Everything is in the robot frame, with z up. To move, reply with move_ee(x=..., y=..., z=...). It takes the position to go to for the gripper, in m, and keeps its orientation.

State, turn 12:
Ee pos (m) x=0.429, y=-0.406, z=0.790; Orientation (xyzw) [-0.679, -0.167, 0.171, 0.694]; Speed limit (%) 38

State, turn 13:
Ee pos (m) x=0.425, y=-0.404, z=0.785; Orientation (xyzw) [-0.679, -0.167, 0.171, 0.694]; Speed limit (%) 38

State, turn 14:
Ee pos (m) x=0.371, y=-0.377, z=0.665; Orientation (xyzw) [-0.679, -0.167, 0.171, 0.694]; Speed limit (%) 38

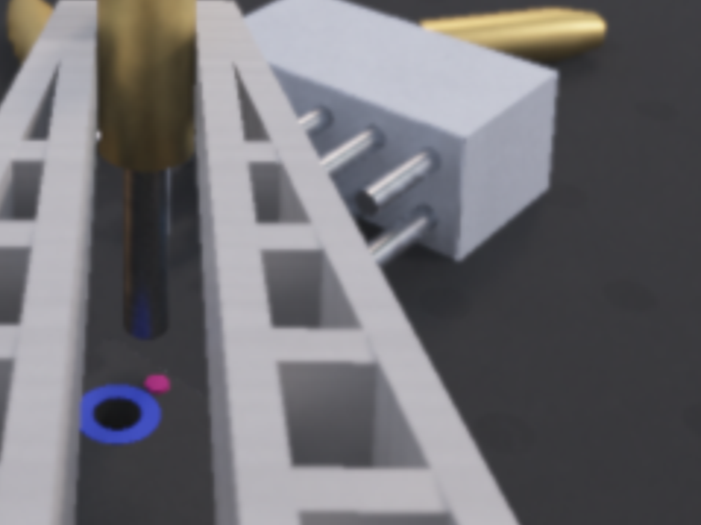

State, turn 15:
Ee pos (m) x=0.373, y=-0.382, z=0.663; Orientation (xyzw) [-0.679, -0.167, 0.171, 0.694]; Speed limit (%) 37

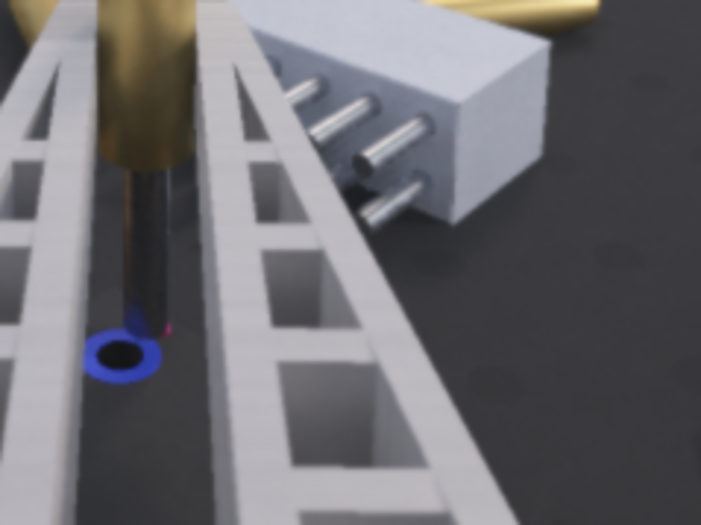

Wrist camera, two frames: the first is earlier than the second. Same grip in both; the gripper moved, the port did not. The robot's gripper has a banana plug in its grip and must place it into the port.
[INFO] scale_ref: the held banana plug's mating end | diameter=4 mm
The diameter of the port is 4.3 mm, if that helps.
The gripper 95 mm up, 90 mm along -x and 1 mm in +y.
move_ee(x=0.283, y=-0.381, z=0.758)
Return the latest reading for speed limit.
37%
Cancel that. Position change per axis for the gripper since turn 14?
x=0.002, y=-0.005, z=-0.002
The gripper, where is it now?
x=0.373, y=-0.382, z=0.663
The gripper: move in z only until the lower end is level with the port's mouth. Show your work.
Now at x=0.373, y=-0.382, z=0.663
Move by x=0.000, y=0.000, z=-0.001
x: 0.373 + 0.000 = 0.373
y: -0.382 + 0.000 = -0.382
z: 0.663 - 0.001 = 0.662
Answer: move_ee(x=0.373, y=-0.382, z=0.662)
